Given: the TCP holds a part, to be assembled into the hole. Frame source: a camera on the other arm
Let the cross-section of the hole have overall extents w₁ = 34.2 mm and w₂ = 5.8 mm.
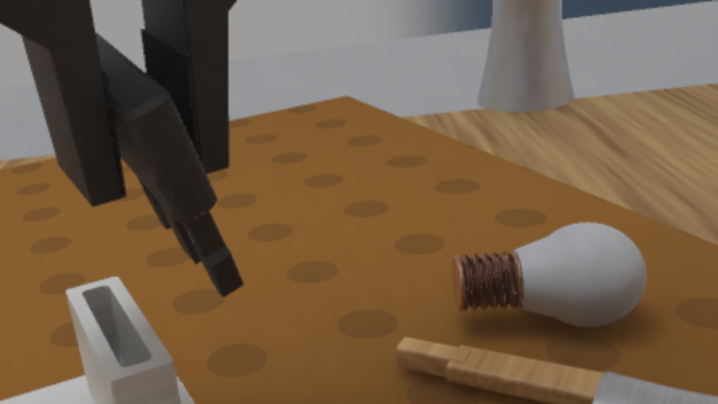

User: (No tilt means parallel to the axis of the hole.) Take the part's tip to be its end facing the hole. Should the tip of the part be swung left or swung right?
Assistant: It should be swung left.
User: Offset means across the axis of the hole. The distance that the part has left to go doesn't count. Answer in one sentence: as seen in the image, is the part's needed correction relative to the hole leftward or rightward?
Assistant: Its needed correction is leftward.
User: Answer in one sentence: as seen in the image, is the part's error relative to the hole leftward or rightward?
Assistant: Its error is rightward.
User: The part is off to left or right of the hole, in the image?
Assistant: Right
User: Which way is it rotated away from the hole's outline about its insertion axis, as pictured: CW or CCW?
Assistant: CCW
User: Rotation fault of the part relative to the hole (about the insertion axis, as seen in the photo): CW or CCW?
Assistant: CCW
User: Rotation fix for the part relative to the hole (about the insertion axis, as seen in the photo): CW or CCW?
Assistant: CW
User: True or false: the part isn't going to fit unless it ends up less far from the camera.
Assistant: True
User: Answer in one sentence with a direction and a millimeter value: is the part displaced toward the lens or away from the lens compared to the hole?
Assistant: It is displaced 5.1 mm away from the lens.
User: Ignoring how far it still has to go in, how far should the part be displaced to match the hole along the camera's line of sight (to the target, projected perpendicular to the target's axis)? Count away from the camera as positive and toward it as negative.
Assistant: -5.1 mm
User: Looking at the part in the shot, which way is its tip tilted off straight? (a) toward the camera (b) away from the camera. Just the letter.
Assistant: b
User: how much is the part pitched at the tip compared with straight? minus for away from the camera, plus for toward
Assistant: -15°
